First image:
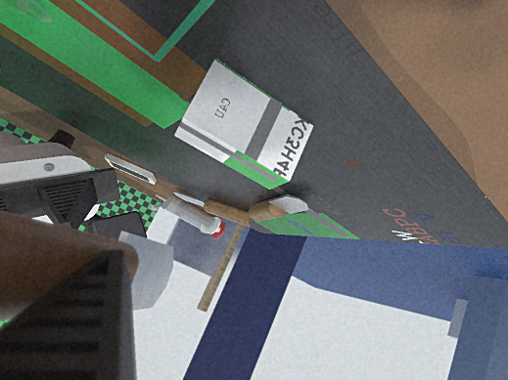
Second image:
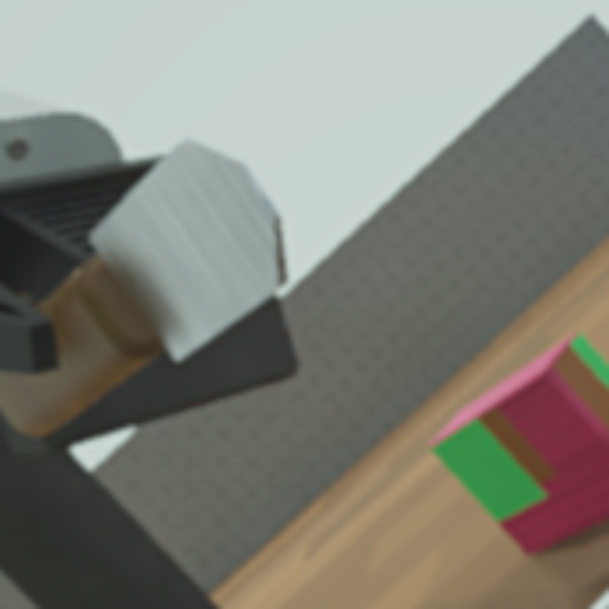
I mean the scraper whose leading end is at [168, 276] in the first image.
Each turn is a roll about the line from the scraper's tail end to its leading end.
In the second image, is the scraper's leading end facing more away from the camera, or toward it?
Toward
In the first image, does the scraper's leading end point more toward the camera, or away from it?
Away
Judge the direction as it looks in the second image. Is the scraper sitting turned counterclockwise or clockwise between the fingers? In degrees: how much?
16° counterclockwise
